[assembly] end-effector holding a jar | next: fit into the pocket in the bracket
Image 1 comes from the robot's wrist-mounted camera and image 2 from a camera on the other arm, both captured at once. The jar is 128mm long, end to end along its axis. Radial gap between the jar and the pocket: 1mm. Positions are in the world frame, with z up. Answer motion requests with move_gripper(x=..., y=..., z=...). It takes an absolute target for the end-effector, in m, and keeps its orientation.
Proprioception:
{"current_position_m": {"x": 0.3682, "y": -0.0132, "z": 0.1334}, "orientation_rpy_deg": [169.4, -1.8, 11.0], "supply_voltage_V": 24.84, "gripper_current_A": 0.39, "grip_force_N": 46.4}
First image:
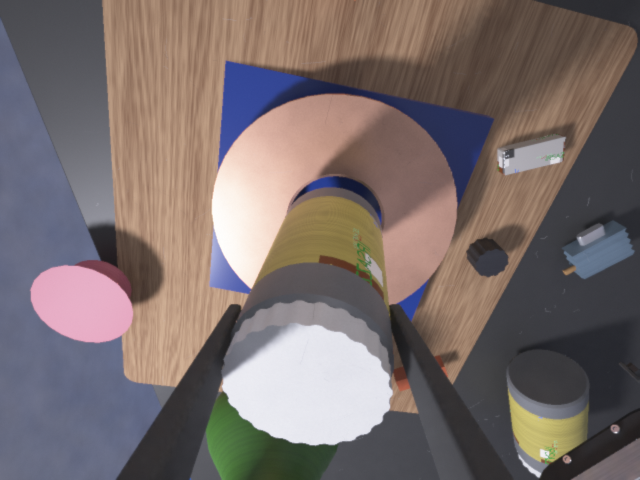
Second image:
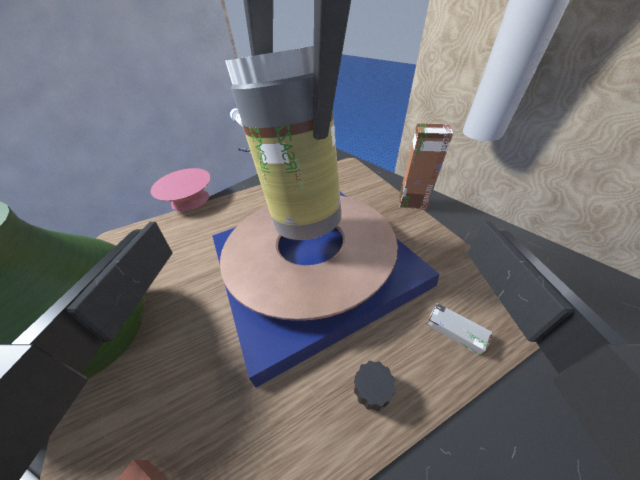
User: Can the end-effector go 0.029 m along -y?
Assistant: move_gripper(x=0.3682, y=-0.0422, z=0.1334)
